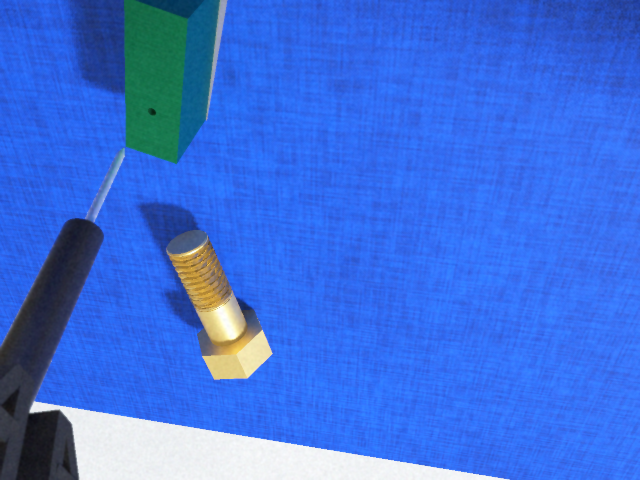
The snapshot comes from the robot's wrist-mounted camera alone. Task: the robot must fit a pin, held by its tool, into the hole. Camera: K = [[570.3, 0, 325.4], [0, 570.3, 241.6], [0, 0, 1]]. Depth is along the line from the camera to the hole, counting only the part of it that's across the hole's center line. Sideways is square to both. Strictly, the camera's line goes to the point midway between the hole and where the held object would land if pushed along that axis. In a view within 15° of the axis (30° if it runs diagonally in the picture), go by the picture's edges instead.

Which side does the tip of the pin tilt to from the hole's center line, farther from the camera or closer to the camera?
Farther
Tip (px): (123, 148)
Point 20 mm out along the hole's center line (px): (118, 154)
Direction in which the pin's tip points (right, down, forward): [0.02, -0.69, 0.72]
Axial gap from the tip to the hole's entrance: 17.2 mm
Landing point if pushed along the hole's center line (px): (152, 111)
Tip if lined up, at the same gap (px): (123, 147)
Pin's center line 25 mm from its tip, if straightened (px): (73, 212)
